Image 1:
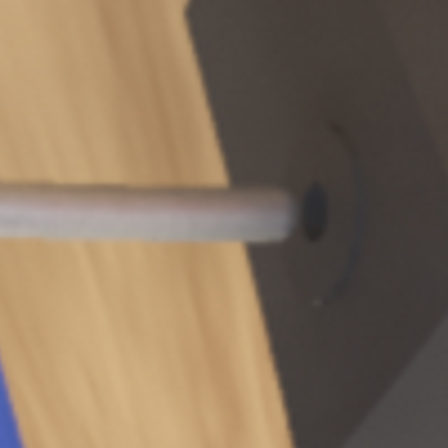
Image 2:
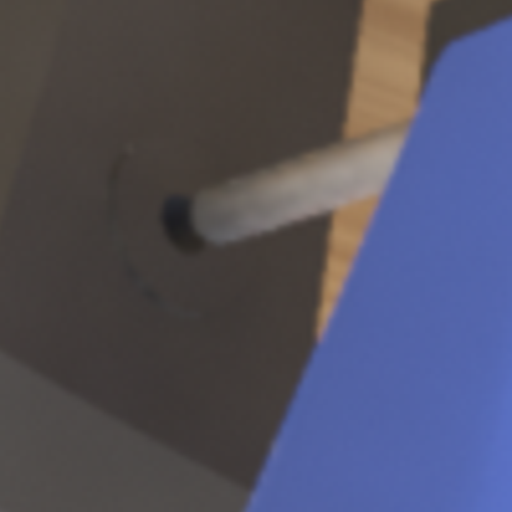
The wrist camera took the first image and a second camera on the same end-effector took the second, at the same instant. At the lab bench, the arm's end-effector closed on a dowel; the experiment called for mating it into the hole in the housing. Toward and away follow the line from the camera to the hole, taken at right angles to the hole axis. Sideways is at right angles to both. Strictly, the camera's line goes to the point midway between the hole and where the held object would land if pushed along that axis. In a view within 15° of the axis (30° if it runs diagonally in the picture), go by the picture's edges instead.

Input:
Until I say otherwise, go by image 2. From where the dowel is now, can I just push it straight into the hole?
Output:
Yes. It's lined up and straight, so guide it straight in.
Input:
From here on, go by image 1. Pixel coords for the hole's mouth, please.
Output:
(314, 212)
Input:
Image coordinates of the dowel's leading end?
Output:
(296, 213)
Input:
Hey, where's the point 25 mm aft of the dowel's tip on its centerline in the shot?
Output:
(11, 209)
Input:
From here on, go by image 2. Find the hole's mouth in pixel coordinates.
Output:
(184, 223)
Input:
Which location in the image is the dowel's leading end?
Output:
(199, 220)
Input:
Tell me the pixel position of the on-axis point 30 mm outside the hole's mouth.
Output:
(476, 123)
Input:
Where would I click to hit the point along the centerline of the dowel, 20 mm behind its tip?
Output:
(388, 157)
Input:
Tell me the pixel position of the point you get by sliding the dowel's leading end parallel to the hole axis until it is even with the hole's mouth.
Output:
(184, 225)
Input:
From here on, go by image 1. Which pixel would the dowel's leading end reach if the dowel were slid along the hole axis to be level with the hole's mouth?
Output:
(314, 213)
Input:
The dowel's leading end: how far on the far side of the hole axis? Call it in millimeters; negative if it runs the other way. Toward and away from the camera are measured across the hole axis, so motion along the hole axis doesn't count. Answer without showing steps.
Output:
0
